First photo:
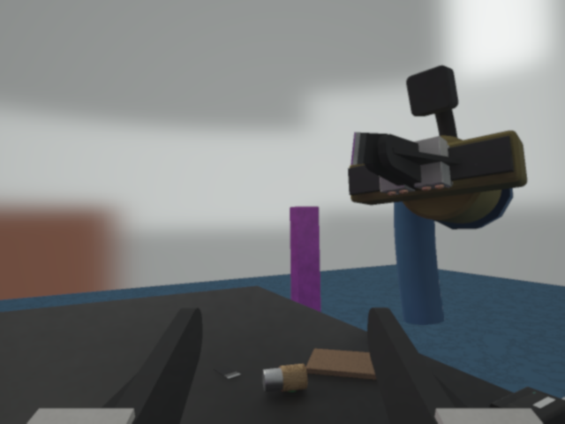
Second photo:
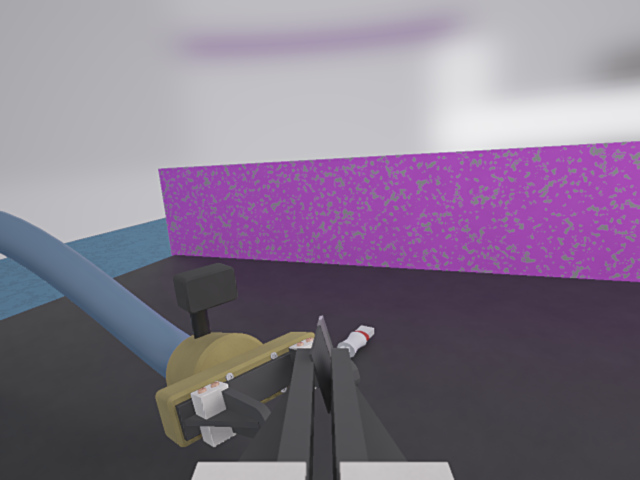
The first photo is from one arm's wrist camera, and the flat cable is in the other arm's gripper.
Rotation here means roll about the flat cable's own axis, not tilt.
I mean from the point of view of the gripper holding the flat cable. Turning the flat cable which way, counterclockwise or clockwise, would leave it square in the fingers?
Clockwise
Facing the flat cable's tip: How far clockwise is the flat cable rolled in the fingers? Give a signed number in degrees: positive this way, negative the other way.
17.5
